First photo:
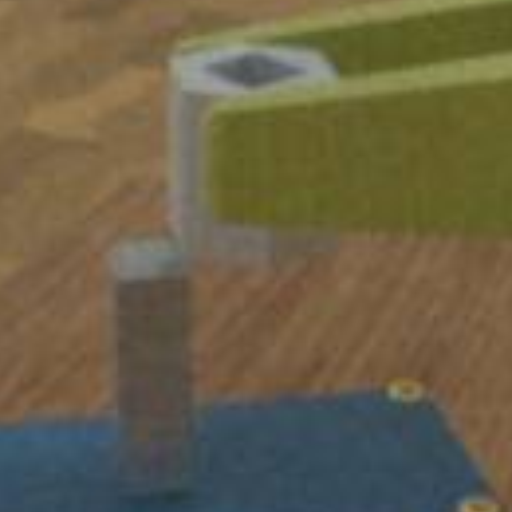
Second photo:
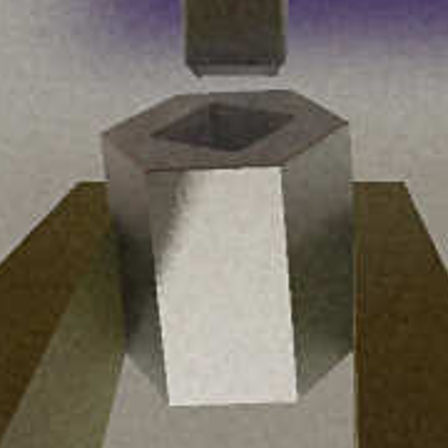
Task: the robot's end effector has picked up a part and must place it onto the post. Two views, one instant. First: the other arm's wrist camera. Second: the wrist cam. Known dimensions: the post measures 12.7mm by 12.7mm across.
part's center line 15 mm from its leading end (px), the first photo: (251, 151)
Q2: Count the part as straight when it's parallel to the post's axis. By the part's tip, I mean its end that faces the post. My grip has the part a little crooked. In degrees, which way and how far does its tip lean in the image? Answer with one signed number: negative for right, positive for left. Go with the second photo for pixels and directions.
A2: 3°
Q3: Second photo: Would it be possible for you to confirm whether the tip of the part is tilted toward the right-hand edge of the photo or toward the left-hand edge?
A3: It is tilted toward the left-hand edge.
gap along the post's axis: 1.6 mm
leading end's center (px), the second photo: (224, 126)
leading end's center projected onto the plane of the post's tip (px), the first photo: (248, 242)
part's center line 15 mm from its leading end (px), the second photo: (234, 242)
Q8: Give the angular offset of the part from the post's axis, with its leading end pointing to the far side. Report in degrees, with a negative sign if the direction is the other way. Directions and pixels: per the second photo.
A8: 1
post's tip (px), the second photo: (238, 64)
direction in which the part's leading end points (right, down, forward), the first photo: [0.01, 0.92, 0.39]
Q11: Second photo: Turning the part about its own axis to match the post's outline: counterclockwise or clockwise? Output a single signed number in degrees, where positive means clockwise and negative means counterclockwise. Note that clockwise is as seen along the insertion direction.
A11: 31
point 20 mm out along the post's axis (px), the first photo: (144, 138)
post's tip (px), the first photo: (147, 251)
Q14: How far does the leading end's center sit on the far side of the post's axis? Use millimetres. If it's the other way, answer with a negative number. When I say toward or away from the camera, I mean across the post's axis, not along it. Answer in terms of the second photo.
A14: -17.2
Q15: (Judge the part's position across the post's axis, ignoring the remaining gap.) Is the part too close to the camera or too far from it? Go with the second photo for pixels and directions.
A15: Too close
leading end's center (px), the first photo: (248, 233)
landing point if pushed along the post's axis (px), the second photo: (223, 113)
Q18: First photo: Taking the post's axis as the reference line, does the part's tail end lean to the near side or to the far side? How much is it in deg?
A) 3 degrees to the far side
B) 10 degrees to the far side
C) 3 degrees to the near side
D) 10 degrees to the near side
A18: C
